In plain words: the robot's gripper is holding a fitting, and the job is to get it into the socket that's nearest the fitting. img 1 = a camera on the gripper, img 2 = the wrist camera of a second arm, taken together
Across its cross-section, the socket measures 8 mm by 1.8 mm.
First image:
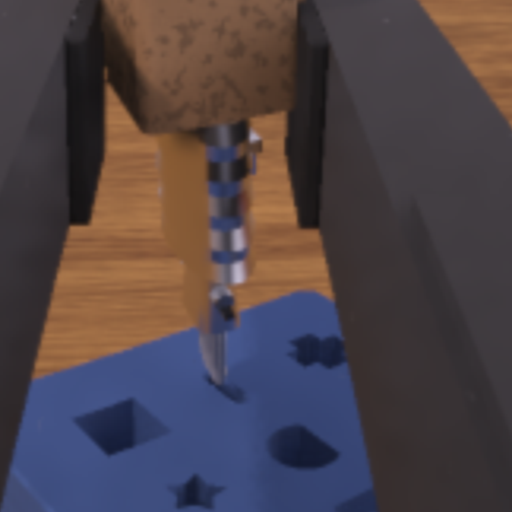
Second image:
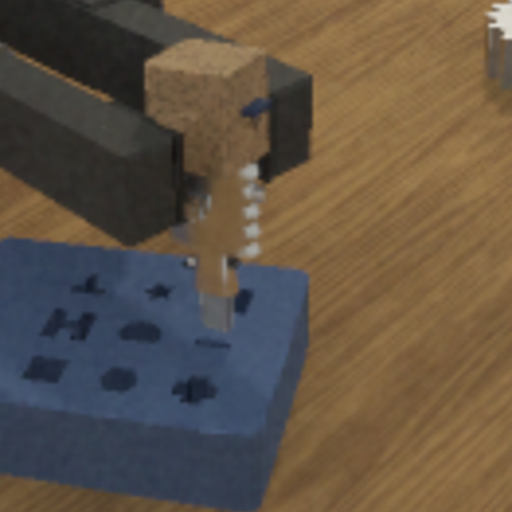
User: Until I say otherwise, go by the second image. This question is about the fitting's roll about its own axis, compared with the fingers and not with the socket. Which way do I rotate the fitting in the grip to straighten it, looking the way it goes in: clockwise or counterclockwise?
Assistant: clockwise
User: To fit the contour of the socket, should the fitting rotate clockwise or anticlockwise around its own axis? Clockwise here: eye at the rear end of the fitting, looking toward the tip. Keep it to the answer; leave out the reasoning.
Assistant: Anticlockwise
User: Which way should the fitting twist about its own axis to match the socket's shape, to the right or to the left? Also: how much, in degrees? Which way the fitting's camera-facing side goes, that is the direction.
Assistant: Right, 17 degrees
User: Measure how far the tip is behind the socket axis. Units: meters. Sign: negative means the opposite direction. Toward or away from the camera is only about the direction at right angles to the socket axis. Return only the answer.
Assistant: 0.0016
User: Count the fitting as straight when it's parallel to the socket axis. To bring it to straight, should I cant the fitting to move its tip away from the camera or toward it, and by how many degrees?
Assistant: Tip away from the camera, 6°
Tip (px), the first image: [213, 371]
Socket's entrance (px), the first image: [226, 386]
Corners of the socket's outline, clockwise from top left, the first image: [204, 375], [214, 372], [249, 398], [238, 402]
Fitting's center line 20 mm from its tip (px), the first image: [207, 243]
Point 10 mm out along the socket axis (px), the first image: [228, 323]
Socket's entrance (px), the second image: [213, 343]
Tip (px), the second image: [217, 328]
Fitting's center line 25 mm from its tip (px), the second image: [213, 224]
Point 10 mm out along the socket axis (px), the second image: [212, 305]
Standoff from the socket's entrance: 0.0028 m
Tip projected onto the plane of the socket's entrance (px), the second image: [217, 338]
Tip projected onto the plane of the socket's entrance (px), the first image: [213, 389]
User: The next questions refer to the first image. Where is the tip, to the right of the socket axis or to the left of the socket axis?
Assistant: Left
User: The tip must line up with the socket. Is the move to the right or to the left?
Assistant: Right
